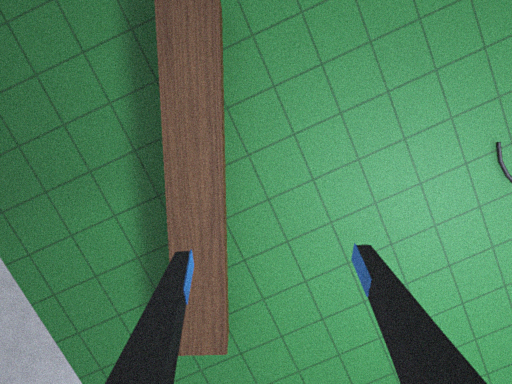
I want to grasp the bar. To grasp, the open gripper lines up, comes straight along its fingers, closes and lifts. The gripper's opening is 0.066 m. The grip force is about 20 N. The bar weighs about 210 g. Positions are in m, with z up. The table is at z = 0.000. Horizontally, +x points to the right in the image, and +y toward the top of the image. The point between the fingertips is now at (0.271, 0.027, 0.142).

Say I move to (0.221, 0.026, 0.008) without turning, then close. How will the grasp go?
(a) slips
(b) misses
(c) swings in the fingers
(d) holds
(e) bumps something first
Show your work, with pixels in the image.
Open fingertips: (155, 194) and (237, 192)
Their height above the table: 0.008 m
Way in: clear.
The fingers overlap it by 0.026 m from their tips.
Width at the pads: 0.042 m
Once gripped, the pads press on it head-on.
Weight: about 210 g
Center of mass: (197, 189)
The pads can hold that.
Answer: d

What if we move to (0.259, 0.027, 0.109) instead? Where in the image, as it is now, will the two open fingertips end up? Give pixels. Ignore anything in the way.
(178, 232) and (308, 228)

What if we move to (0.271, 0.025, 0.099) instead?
(205, 229) and (327, 225)

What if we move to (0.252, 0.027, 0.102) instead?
(167, 228) and (292, 224)

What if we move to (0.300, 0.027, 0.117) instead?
(260, 237) and (395, 232)

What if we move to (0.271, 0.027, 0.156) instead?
(187, 272) and (364, 265)

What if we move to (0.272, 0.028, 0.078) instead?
(209, 214) and (319, 210)

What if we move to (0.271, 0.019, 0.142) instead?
(193, 275) and (351, 269)

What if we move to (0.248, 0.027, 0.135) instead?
(139, 252) and (293, 246)
